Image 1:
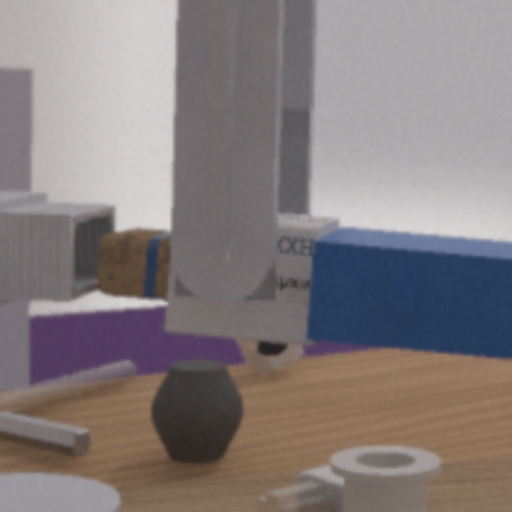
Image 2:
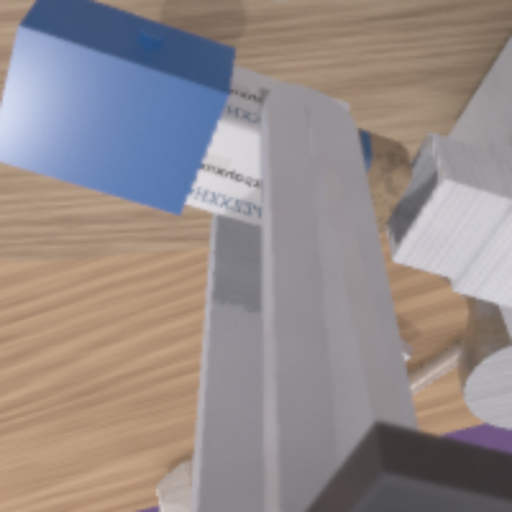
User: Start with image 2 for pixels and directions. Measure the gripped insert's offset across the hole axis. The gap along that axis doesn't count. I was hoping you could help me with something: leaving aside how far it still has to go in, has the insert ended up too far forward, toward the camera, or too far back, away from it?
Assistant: back
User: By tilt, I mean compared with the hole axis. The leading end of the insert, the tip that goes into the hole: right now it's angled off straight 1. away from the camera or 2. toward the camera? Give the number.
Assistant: 2
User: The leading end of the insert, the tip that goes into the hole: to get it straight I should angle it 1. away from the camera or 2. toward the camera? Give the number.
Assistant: 1
